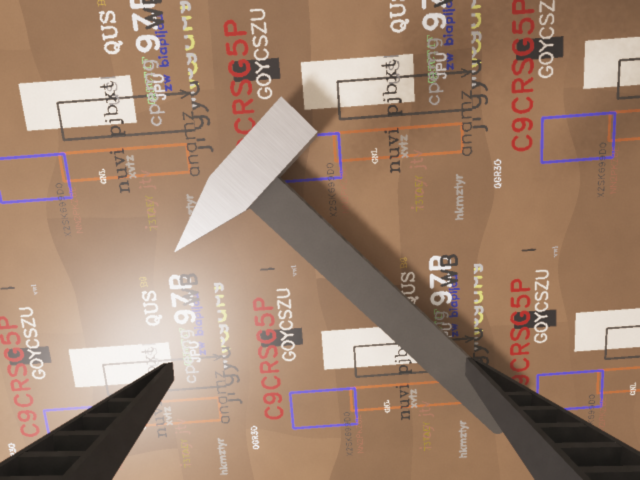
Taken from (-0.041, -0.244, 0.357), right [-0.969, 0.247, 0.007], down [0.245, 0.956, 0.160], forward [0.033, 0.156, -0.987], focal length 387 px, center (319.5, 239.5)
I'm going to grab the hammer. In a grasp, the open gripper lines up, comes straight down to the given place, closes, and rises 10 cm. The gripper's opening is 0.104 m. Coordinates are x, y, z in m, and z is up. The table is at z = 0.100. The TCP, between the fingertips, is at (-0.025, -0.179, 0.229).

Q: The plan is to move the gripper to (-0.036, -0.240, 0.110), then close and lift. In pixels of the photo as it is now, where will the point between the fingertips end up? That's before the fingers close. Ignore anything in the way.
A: (311, 185)

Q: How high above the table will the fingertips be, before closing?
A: 0.010 m

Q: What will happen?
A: A finger hits the hammer on the way in.
